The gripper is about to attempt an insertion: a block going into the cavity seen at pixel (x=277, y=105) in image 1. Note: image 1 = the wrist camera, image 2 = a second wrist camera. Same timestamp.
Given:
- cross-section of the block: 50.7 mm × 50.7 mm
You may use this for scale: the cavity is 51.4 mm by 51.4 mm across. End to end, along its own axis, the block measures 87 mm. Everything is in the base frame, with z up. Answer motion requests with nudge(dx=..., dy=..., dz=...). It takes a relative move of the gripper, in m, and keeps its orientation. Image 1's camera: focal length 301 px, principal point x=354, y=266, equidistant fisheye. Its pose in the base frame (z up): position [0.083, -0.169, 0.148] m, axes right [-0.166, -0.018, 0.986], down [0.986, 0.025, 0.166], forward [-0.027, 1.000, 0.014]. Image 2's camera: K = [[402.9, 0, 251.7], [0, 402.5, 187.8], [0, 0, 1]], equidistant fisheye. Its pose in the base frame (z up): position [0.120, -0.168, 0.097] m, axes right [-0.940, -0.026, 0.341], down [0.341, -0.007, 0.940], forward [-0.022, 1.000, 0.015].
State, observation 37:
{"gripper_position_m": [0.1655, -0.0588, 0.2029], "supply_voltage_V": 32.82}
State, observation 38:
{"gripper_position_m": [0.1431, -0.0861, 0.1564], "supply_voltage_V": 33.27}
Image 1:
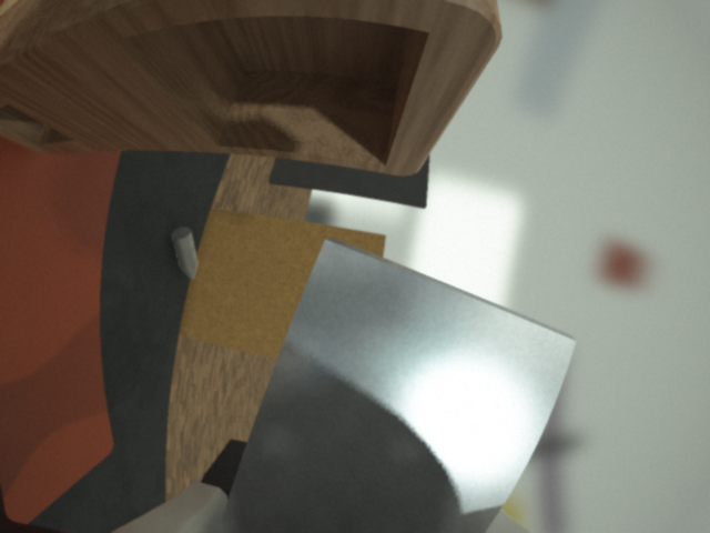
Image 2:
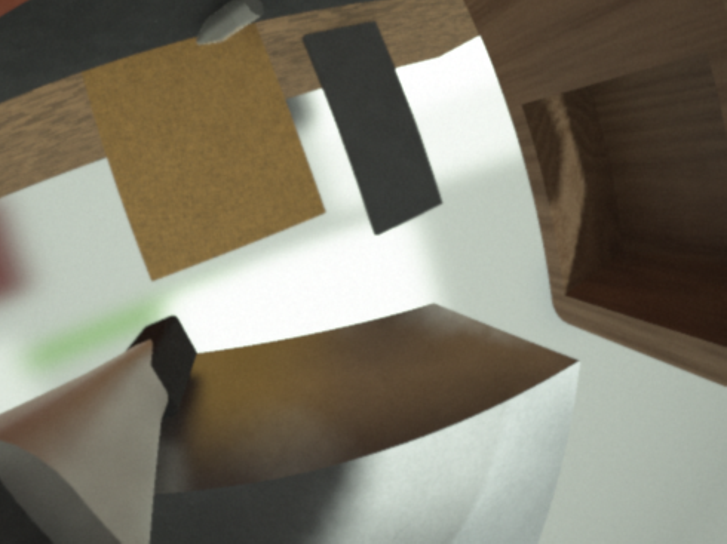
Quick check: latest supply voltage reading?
33.27 V

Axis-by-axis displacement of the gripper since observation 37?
[-0.0224, -0.0273, -0.0465]
